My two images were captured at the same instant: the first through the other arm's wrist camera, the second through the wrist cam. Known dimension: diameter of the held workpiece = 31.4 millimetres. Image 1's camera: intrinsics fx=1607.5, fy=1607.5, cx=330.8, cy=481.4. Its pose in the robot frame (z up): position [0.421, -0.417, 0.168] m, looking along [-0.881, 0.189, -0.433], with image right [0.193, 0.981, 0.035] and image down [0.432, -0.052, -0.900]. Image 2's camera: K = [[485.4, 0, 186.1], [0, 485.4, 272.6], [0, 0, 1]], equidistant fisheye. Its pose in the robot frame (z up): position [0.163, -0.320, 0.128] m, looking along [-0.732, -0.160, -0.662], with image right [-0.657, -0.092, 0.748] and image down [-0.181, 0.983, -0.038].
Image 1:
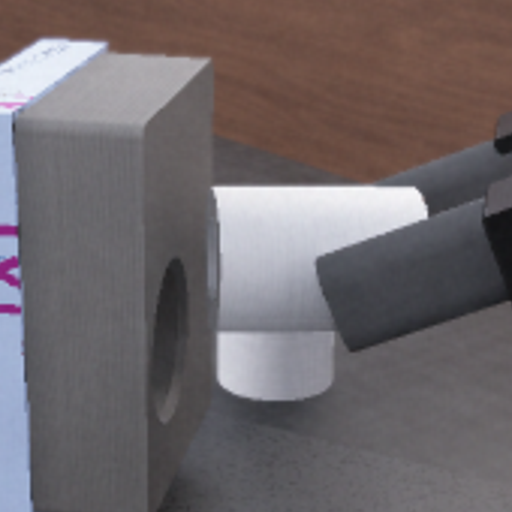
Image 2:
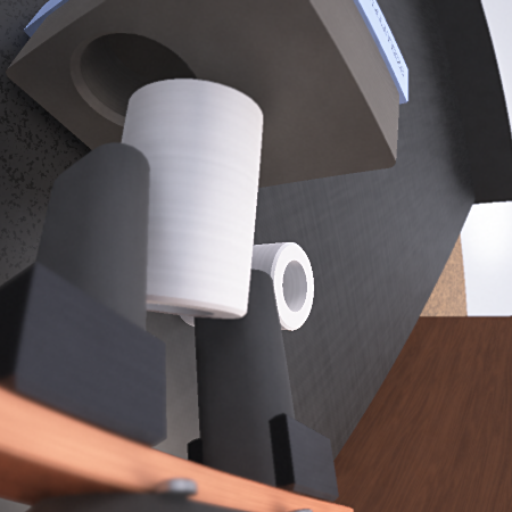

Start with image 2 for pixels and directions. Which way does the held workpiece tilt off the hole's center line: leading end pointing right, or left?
Left
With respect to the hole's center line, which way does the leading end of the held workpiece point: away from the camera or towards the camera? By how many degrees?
11° towards
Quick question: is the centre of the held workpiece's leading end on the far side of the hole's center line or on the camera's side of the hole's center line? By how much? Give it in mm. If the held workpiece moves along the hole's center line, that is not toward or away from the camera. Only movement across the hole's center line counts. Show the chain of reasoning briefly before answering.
Image 2: leading end at (195, 114), hole at (134, 87)
Image 1: leading end at (211, 260), hole at (171, 340)
Let g be the gap along the axis, d the offset away from image 2's camera, and s the offset to the right in image 2
s ≈ 16.2 mm
In image 2 it looks -0.8 mm out along the axis: 0.76 g + 0.65 d - 0.06 s = -0.8
In image 1 it looks 7.5 mm out along the axis: 0.98 g + 0.16 d + 0.12 s = 7.5
Solving: g = 7.0 mm, d = -7.9 mm
Answer: 7.9 mm to the camera's side
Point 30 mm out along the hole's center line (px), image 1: (309, 351)
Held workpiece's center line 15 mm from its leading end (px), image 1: (280, 259)
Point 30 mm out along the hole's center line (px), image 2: (86, 179)
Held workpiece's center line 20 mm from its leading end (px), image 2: (185, 195)
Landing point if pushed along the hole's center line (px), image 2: (203, 94)
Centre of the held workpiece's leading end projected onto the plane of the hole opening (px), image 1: (179, 257)
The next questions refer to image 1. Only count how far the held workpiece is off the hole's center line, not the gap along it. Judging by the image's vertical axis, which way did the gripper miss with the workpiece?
Up
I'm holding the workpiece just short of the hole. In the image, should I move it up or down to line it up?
down
